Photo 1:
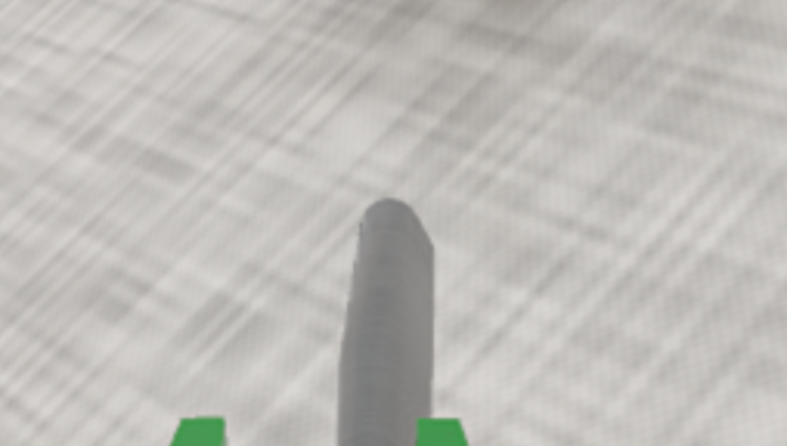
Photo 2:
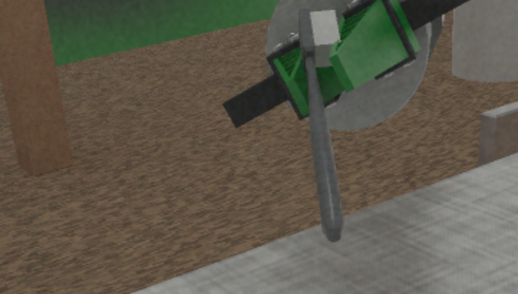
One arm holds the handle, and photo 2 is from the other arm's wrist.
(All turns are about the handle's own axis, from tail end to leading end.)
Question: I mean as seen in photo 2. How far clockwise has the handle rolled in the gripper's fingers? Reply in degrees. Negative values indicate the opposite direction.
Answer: 28

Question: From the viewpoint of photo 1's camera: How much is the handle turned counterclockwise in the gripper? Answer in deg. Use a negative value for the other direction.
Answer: 28

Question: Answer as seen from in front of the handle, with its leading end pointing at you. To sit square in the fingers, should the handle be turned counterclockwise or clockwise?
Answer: counterclockwise

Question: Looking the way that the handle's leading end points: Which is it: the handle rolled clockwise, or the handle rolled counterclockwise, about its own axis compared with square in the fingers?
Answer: counterclockwise
